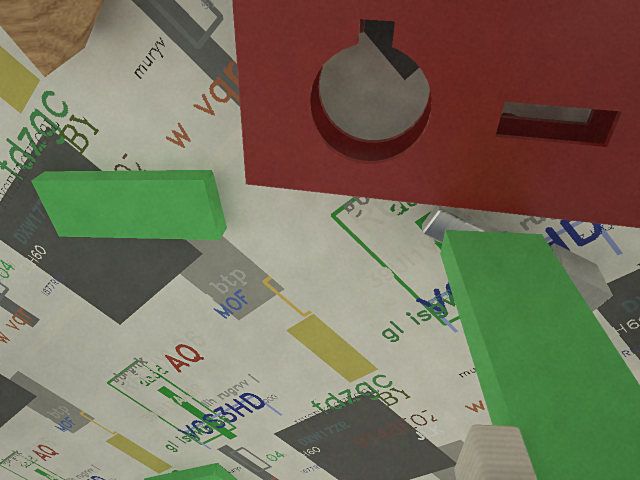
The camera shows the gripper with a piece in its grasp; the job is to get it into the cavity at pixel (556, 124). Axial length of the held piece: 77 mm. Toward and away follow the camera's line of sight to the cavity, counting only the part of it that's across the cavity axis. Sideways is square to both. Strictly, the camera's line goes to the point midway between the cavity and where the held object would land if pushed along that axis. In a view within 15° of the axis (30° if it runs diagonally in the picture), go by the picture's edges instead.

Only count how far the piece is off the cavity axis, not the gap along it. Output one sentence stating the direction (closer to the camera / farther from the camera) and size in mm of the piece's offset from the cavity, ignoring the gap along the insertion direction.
The piece is 23 mm farther from the camera.

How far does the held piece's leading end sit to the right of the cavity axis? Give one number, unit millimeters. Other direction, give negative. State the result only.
-26

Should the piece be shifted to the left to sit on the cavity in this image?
No

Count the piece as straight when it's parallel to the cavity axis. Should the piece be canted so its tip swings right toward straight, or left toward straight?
Right

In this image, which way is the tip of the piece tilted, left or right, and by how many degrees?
Left, 7 degrees

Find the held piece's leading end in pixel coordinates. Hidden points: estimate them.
(489, 242)

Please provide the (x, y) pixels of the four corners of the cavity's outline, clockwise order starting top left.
(504, 101), (622, 111), (607, 147), (495, 136)

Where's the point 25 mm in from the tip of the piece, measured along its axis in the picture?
(516, 299)

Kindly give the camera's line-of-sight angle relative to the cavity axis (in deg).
26

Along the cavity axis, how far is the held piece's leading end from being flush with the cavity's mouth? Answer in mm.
8 mm

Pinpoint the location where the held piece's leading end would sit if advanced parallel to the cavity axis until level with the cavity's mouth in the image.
(485, 227)
